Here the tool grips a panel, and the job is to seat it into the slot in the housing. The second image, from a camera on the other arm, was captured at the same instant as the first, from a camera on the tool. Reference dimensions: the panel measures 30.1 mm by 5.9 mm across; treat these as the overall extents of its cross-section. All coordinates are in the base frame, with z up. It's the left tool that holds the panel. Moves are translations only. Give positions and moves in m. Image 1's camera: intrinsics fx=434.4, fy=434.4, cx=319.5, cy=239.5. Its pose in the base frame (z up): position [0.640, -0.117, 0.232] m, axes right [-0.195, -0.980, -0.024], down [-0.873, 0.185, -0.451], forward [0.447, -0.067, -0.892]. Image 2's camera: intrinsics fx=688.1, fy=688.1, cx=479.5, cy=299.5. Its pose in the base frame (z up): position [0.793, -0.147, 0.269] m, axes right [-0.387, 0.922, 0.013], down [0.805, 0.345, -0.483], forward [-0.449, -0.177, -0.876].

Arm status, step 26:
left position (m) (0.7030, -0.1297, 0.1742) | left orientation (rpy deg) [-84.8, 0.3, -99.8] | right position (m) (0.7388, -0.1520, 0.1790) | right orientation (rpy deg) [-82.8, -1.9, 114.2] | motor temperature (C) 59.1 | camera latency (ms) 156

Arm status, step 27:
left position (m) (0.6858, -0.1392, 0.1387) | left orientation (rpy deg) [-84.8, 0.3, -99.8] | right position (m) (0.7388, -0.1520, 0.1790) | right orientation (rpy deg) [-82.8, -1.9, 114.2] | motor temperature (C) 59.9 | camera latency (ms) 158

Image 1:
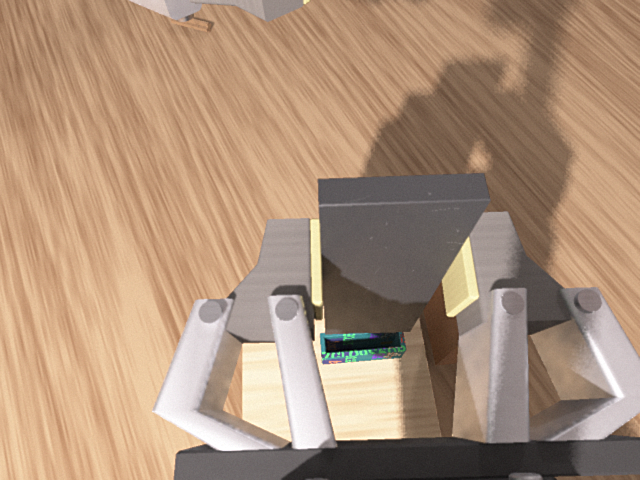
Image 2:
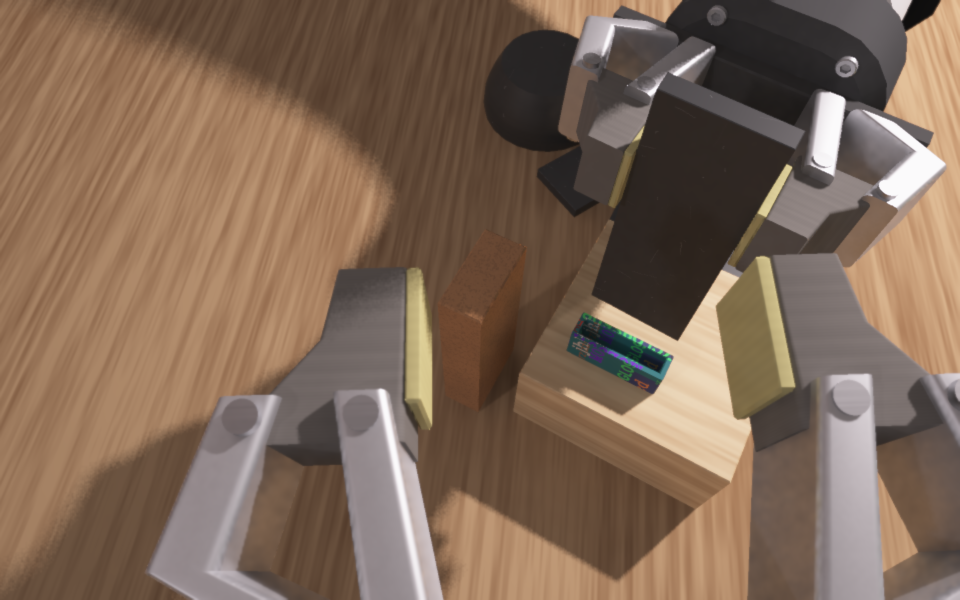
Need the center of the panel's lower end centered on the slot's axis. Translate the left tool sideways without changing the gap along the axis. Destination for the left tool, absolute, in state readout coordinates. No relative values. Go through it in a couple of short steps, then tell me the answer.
Now at (0.6858, -0.1392, 0.1387)
Move by (0.0001, 0.0000, 0.0000)
x: 0.6858 + 0.0001 = 0.6859
y: -0.1392 + 0.0000 = -0.1392
z: 0.1387 + 0.0000 = 0.1387
Answer: (0.6859, -0.1392, 0.1387)
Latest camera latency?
158 ms
